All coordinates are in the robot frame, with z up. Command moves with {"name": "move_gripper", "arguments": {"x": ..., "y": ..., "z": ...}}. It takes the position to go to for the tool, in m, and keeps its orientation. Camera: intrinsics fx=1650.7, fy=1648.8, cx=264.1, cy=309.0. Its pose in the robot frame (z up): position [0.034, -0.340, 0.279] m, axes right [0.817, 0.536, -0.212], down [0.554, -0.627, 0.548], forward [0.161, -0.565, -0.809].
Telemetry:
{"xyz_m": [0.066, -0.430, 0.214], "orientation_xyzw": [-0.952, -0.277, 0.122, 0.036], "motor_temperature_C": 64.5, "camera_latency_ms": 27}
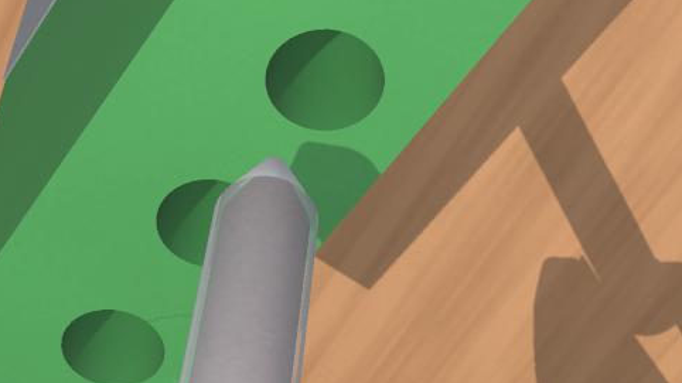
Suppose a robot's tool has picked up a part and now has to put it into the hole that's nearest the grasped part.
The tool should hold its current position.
{"name": "move_gripper", "arguments": {"x": 0.066, "y": -0.430, "z": 0.214}}
